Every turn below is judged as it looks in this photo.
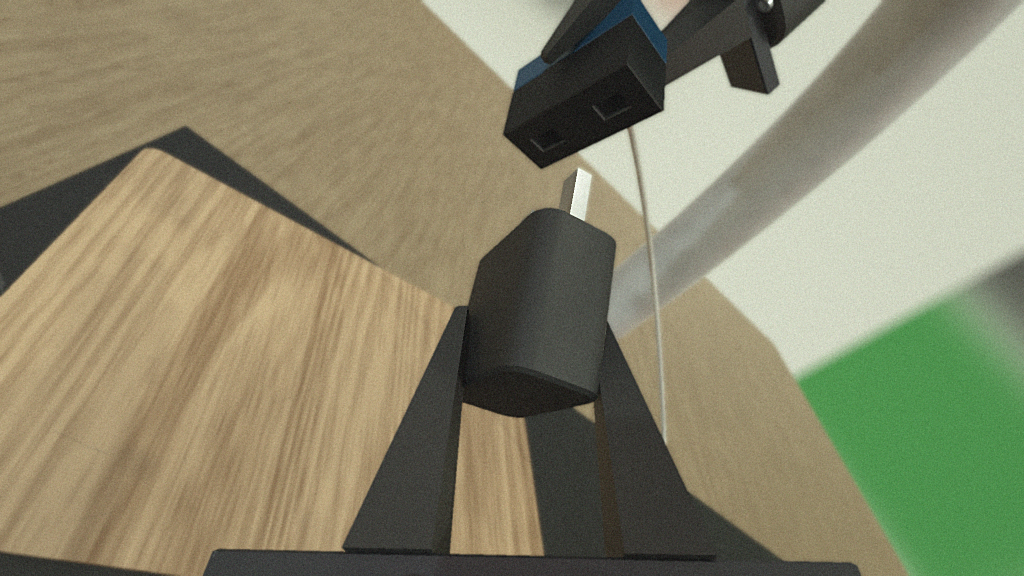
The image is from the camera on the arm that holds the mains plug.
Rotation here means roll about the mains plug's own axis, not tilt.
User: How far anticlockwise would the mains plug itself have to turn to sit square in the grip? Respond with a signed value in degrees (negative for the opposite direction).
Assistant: 29.7
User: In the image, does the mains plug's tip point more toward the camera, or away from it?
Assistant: Away
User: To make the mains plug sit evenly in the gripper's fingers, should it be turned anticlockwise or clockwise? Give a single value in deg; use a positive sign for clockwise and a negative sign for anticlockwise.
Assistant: -29.7
